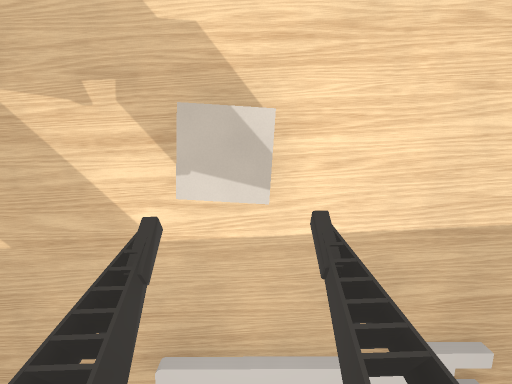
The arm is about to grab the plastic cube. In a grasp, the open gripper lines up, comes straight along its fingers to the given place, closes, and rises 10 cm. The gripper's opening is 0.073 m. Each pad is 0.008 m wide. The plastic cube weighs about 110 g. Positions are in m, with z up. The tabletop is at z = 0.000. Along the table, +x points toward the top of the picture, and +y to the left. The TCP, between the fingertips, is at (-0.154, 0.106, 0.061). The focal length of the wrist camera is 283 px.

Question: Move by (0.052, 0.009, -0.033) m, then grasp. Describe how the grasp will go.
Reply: It's held firmly, and lifts cleanly.
